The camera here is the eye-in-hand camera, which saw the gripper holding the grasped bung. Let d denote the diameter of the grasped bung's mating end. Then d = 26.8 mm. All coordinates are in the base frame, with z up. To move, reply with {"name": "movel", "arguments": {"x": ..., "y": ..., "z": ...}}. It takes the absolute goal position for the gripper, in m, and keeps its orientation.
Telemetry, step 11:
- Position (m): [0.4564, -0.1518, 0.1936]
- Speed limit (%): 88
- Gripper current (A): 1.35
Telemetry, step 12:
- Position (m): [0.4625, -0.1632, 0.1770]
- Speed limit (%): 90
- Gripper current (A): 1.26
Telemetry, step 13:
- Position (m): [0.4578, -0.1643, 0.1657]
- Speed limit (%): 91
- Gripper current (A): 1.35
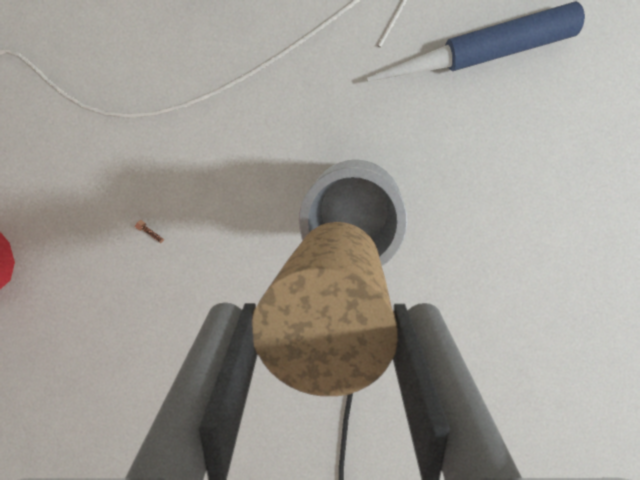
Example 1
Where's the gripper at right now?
[0.4578, -0.1643, 0.1657]
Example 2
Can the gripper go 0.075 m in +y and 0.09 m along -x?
{"name": "movel", "arguments": {"x": 0.3678, "y": -0.0893, "z": 0.1657}}
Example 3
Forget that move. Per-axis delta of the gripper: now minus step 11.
[0.0014, -0.0125, -0.0279]
